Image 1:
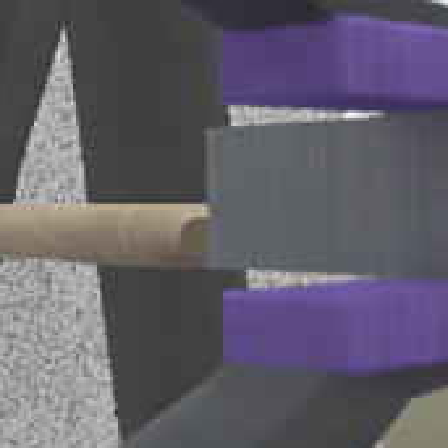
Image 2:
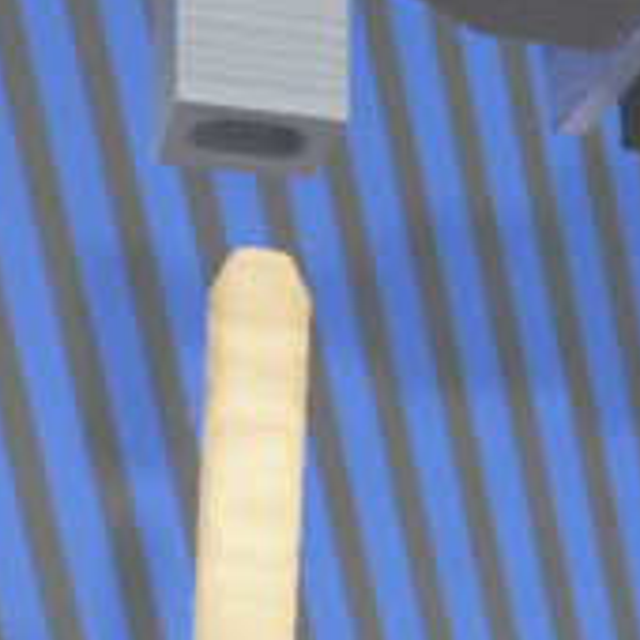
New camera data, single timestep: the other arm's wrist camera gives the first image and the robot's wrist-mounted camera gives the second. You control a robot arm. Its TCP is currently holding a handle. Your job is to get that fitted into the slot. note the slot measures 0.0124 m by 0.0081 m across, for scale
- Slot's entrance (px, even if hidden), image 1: x=284, y=197
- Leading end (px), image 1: x=208, y=236
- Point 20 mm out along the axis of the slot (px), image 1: x=176, y=198
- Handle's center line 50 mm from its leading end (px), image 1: x=13, y=230
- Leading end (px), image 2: x=261, y=258
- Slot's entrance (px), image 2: x=247, y=142
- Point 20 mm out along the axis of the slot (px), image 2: x=247, y=343
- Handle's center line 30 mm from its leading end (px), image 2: x=247, y=546
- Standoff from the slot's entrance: 10 mm
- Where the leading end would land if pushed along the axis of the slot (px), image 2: x=261, y=163
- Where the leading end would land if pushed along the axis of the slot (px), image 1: x=263, y=238
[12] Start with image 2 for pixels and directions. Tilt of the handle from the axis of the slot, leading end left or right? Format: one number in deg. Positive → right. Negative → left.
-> 2.7
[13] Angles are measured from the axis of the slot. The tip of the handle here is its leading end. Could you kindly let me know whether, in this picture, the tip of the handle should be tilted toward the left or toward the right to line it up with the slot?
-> The tip should be tilted toward the left.
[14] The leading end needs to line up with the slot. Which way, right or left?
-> Left
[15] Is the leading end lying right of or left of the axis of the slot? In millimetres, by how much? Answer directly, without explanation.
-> Right, 1 mm
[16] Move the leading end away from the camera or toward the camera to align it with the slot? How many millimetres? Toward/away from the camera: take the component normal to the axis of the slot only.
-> Toward, 4 mm
